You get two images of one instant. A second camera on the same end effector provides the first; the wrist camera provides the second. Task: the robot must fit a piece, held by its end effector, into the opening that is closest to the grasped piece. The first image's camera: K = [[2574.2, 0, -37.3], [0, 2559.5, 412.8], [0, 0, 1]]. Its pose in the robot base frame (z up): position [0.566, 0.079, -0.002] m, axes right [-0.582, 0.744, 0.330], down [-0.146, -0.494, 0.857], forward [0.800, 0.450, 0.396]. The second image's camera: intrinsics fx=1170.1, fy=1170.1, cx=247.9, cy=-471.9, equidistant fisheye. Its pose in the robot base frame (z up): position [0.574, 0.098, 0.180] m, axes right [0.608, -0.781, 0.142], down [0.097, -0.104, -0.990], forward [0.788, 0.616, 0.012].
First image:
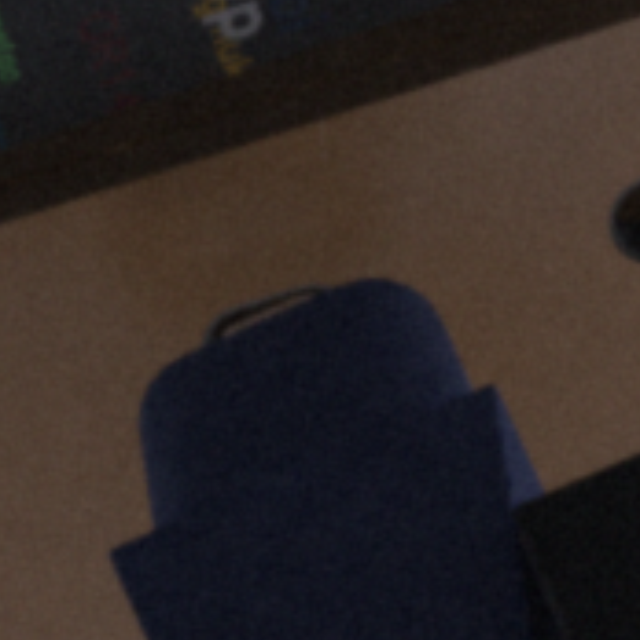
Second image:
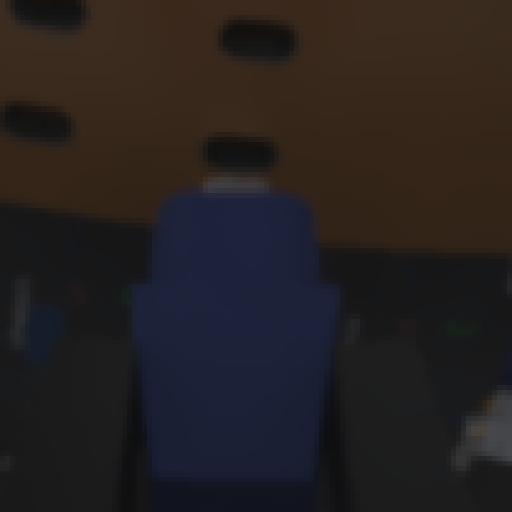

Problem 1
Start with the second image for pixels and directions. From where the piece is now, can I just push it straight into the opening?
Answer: No. Twist the piece 7° clockwise, as seen from its rear end. Move the piece 0.5 mm to the right and 3.0 mm toward the viewer. Then push it straight in.
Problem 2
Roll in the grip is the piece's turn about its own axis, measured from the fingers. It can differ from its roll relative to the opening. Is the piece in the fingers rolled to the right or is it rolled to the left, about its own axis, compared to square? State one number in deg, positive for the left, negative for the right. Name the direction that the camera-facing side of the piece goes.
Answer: 0
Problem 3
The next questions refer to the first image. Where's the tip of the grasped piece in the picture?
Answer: (280, 339)
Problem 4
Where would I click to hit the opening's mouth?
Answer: (279, 337)
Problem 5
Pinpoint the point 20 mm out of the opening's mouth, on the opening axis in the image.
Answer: (310, 445)
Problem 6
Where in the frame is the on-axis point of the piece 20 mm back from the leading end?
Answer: (312, 452)
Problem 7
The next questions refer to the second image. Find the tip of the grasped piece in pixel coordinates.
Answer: (236, 192)
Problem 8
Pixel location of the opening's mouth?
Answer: (239, 154)
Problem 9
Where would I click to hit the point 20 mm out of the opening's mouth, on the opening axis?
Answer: (239, 219)
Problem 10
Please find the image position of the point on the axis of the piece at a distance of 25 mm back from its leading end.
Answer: (235, 282)
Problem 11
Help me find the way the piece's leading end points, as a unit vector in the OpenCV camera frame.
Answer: [0.00, 0.01, 1.00]
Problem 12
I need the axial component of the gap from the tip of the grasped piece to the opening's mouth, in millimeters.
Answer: 7.2
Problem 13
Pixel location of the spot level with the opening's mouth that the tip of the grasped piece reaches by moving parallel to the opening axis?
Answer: (236, 170)
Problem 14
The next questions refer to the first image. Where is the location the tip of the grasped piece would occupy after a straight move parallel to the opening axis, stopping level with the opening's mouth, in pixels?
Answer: (270, 303)
